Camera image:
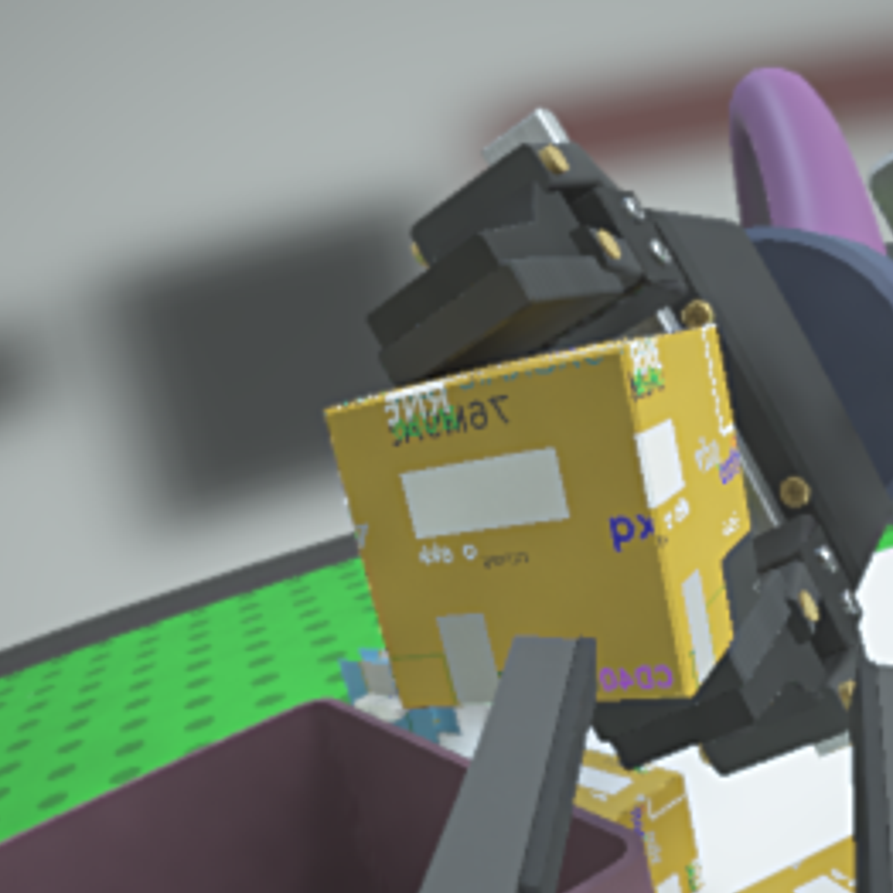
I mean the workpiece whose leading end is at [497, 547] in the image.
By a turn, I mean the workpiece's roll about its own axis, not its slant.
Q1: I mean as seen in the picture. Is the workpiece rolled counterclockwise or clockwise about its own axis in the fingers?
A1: Clockwise
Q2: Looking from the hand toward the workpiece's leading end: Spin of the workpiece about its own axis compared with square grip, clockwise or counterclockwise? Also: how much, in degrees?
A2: 19° counterclockwise
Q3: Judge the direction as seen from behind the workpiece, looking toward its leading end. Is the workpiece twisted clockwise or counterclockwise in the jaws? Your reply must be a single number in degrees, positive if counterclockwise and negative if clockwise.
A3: 19
